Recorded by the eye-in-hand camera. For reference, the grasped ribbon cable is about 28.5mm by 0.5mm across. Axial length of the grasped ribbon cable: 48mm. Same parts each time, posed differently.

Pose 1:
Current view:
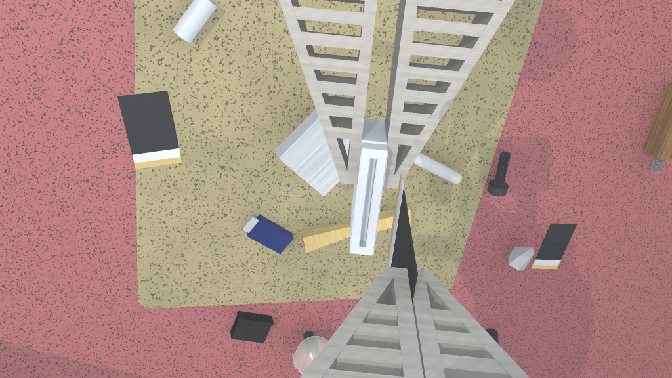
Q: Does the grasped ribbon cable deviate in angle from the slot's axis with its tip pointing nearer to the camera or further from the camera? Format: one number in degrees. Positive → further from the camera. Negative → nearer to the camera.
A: 0
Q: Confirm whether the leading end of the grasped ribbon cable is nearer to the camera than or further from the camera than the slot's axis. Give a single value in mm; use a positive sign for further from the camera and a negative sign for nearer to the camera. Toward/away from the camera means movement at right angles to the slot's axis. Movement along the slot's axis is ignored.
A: +3.1
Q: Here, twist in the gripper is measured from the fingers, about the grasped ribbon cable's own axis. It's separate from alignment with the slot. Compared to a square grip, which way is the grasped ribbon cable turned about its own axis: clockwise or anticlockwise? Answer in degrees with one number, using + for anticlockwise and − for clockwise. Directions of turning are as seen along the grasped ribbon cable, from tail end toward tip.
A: 0
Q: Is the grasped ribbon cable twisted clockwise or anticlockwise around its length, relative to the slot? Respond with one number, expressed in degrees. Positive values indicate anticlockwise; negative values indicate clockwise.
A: 0
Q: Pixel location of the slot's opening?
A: (367, 205)
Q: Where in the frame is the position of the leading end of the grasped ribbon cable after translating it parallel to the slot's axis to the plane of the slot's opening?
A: (393, 212)

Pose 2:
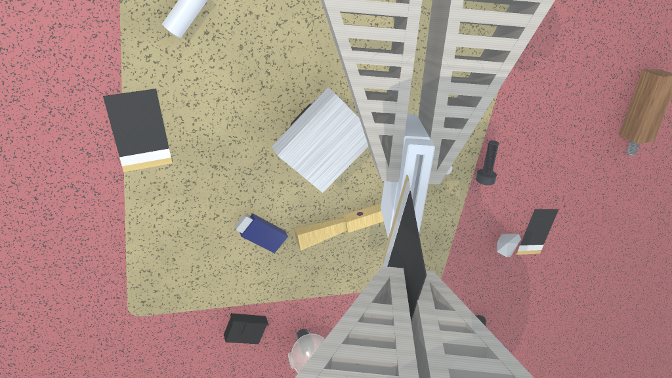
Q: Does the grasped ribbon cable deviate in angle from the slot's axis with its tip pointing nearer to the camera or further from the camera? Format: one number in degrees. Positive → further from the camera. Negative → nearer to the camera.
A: +2
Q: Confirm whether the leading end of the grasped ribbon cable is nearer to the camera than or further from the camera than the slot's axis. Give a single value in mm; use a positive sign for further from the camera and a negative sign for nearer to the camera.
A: +3.1
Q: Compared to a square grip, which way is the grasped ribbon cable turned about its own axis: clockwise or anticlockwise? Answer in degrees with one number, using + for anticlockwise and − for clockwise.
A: -6
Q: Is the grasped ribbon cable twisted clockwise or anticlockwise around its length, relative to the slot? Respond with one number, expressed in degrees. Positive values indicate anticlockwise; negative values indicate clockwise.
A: -6
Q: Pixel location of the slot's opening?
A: (412, 202)
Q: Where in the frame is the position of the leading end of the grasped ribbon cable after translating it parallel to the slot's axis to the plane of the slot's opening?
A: (394, 217)

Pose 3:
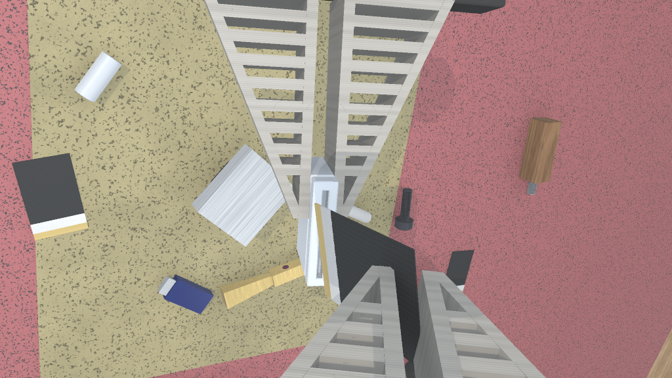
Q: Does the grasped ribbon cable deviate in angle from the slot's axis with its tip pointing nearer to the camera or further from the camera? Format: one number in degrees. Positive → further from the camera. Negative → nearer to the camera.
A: +2
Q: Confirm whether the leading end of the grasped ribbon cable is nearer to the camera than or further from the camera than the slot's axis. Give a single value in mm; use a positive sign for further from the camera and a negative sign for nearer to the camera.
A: -1.0
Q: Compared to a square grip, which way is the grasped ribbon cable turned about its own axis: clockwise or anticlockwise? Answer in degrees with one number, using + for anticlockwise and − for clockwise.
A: +13
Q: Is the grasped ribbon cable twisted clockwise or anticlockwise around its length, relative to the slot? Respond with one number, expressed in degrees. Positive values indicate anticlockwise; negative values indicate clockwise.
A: +8
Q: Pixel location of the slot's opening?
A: (322, 236)
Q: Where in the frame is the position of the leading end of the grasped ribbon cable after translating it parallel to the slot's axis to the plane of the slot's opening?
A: (315, 235)

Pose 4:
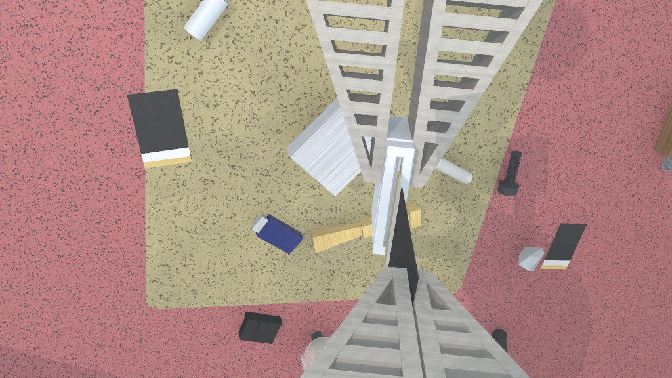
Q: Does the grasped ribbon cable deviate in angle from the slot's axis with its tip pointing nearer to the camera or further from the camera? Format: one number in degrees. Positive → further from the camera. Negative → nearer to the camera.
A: -2
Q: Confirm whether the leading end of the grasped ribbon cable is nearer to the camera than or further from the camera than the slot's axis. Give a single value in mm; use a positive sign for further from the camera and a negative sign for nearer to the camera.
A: +2.8
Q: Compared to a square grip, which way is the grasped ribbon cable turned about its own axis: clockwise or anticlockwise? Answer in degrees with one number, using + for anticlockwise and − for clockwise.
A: 0
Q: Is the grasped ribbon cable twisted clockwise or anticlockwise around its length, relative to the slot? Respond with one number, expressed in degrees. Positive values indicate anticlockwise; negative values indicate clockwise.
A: 0
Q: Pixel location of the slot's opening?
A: (392, 204)
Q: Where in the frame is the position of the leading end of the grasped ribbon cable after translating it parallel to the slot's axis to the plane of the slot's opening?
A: (391, 213)
